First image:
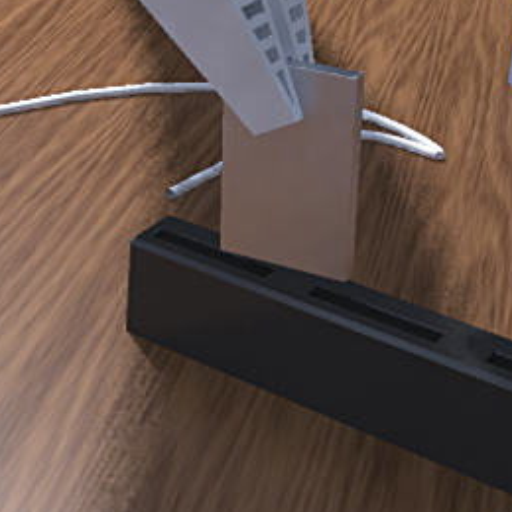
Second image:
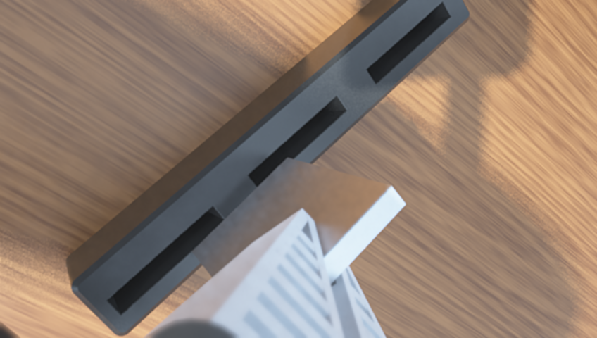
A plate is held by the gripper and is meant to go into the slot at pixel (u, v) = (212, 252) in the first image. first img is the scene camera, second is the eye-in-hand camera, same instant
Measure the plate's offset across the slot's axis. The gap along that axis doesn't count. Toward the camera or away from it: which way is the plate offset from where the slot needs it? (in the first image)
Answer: Toward
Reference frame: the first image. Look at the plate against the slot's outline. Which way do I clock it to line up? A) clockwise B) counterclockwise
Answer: A
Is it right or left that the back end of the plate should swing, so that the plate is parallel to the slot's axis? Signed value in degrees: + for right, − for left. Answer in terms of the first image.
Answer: 3.2
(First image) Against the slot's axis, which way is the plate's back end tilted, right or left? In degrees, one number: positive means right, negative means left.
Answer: -3.2
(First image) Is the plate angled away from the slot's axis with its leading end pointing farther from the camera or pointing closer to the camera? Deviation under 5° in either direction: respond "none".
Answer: none
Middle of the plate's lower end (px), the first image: [285, 262]
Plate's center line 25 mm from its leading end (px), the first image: [288, 188]
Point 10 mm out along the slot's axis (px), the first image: [214, 224]
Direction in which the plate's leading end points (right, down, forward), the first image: [-0.01, 0.92, 0.38]
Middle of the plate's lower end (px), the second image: [246, 209]
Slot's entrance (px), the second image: [168, 258]
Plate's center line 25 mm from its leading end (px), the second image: [272, 225]
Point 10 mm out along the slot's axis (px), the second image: [175, 266]
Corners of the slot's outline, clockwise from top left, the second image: [106, 300], [213, 206], [225, 220], [121, 314]
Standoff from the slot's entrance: 7.8 mm
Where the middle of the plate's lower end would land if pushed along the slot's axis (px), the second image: [238, 206]
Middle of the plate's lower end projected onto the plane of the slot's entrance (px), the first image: [282, 283]
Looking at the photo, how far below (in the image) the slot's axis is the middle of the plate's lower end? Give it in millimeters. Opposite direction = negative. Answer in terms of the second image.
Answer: -15.2
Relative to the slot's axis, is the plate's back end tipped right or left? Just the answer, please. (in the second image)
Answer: Left
